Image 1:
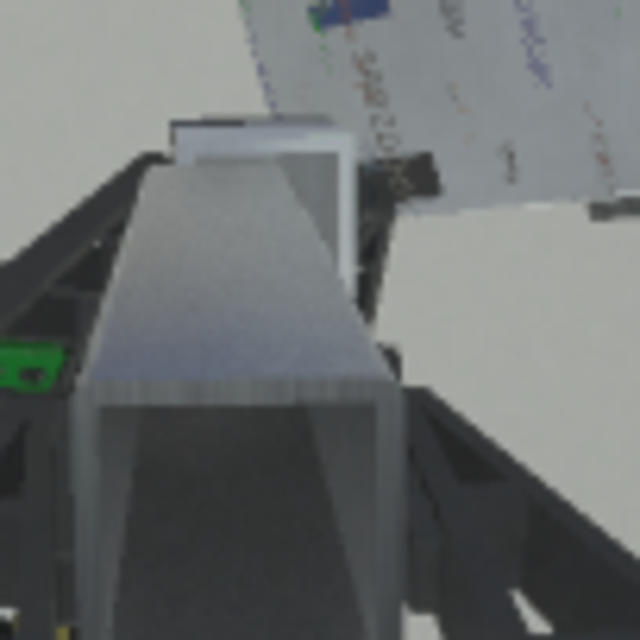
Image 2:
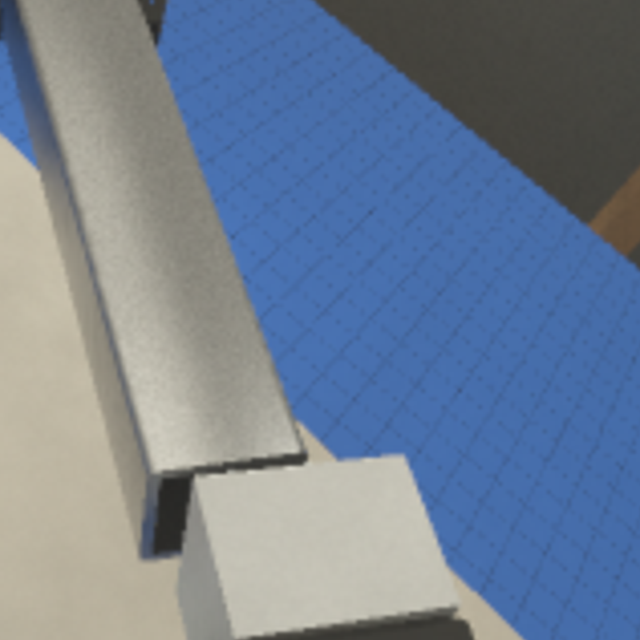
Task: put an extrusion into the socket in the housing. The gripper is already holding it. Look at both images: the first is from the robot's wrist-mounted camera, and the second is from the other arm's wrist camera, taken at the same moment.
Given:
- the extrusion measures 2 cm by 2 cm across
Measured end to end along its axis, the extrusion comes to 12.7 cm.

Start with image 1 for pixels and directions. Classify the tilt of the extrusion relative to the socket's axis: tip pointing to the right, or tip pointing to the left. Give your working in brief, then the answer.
Tip at (215, 234)
50 mm back along its center line: (220, 300)
If it were straight, that would be at (239, 300)
The difference has a component of 18.3 px to the left
At about 9.06 px/mm, that's 18.3 / 9.06 = 2.0 mm
Its back end leans asin(2.0 / 50) = 2° that way, so its tip points to the right
=> right
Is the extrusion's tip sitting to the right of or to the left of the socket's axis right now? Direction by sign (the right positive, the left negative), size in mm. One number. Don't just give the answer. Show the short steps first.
Tip at (215, 234), socket at (266, 225)
Gap along the axis ≈ 2.8 mm
Pushed straight in, it lands at (214, 231)
Its miss has a component of 52.0 px to the left
Scale that way ≈ 6.95 px/mm
Offset = 52.0 / 6.95 = 7.5 mm
=> -7.5
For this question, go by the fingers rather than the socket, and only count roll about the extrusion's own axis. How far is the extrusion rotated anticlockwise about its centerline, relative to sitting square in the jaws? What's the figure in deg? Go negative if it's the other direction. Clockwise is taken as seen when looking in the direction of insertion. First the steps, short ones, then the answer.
Across its tip, its midline runs from (145, 236) to (286, 233)
Square in the fingers, that would run from (145, 236) to (286, 233)
So it's rolled about 0°
=> 0
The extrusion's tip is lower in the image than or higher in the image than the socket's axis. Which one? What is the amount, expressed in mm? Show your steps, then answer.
Tip at (215, 234), socket at (266, 225)
Gap along the axis ≈ 2.8 mm
Pushed straight in, it lands at (214, 231)
Its miss has a component of 6.3 px toward the bottom of the picture
Scale that way ≈ 6.94 px/mm
Offset = 6.3 / 6.94 = 0.9 mm
=> 0.9 mm lower
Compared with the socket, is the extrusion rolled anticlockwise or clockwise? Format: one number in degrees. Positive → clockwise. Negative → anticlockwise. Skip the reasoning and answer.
0
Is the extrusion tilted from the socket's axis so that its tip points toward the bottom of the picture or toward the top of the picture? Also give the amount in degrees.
0°
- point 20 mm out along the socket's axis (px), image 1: (279, 246)
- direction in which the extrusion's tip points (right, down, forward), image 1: [0.05, -0.15, 0.99]
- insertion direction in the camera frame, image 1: [0.01, -0.15, 0.99]
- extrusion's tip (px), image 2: (221, 509)
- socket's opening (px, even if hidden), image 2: (282, 524)
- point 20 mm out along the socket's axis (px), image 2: (246, 402)
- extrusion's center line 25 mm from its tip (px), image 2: (174, 360)
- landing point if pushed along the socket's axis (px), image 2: (225, 527)
